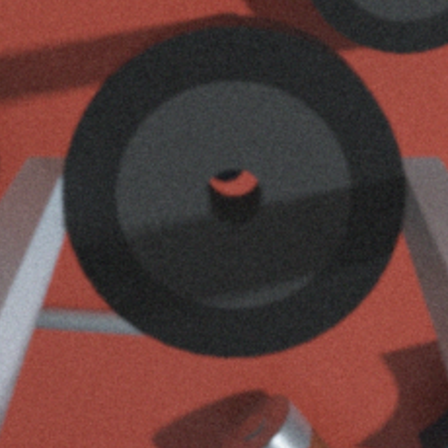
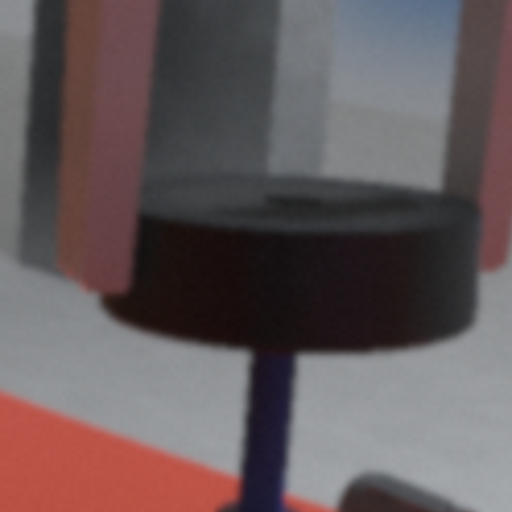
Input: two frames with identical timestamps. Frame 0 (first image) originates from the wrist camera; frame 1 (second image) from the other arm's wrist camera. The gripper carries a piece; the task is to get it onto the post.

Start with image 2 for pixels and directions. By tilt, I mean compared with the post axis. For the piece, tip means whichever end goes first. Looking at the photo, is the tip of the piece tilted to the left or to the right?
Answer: To the right.
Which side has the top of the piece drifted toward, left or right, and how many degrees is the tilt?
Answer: Left, 2°
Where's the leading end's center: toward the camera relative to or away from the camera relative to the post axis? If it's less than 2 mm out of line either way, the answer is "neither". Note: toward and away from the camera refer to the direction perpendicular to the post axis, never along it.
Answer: neither
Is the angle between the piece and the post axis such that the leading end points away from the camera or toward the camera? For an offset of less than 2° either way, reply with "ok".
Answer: toward
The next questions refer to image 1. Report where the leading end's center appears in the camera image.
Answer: [233, 169]
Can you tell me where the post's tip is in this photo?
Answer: [225, 163]
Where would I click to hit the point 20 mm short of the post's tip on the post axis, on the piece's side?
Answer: [224, 206]
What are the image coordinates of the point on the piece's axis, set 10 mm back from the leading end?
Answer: [233, 185]
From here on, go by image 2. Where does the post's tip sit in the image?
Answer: [276, 328]
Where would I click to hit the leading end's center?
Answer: [287, 313]
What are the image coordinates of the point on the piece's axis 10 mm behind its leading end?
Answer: [290, 245]
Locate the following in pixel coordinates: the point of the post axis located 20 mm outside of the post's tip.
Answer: [287, 194]
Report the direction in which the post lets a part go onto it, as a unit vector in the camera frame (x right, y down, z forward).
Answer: [-0.08, 1.00, 0.03]
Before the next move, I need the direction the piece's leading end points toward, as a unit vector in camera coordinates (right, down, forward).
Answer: [-0.04, 1.00, -0.05]
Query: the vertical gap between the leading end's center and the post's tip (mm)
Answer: 2.3
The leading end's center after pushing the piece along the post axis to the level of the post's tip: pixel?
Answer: [286, 328]
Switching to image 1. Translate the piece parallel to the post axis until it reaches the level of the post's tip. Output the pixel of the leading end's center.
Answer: [233, 165]
